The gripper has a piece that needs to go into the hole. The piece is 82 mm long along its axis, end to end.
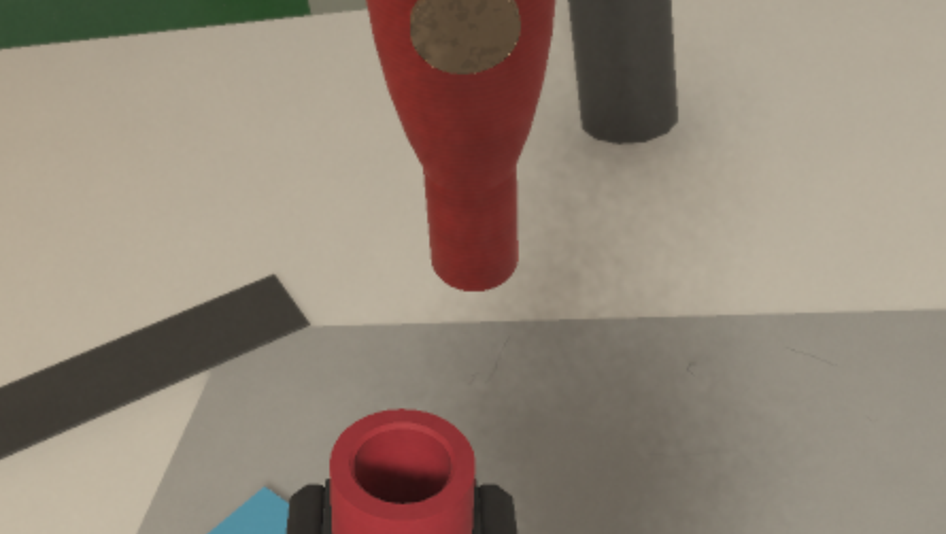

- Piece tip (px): [474, 260]
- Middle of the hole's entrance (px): [402, 461]
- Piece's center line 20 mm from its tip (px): [466, 105]
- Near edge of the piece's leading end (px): [475, 291]
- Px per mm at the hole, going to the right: 10.6
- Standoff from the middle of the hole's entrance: 12.1 mm
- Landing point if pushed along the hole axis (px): [470, 353]
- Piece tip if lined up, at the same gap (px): [403, 363]
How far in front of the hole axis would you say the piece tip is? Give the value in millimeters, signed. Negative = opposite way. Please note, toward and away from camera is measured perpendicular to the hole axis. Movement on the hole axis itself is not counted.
-15.4
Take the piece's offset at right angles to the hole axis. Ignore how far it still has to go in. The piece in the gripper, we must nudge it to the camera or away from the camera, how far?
To the camera, 15.4 mm.
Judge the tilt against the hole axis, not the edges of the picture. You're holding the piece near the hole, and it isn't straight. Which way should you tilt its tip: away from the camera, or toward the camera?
toward
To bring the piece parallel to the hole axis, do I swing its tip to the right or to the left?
Left
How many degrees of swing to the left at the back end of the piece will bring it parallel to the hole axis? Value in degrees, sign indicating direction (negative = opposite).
-4.2
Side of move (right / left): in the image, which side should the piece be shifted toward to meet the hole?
Left
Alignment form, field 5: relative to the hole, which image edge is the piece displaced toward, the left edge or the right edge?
Right edge
